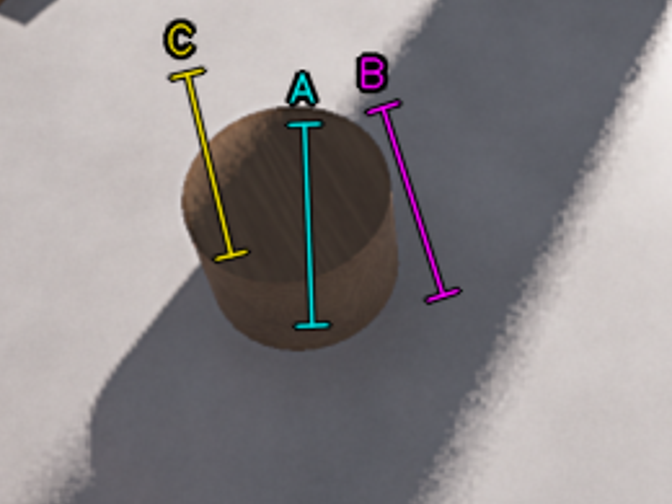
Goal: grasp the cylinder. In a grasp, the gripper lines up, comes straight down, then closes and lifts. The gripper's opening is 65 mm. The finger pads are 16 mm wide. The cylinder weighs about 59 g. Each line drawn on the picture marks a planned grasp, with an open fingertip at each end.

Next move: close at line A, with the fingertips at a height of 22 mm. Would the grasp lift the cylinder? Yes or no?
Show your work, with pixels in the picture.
Open fingertips: (304, 124) and (312, 325)
Way in: clear.
The fingers overlap it by 20 mm from their tips.
Width at the pads: 54 mm
Once gripped, the pads press on it head-on.
Weight: about 59 g
Center of mass: (296, 229), 4 mm horizontally from the middle of where it's gripped
The pads can hold that.
Answer: Yes
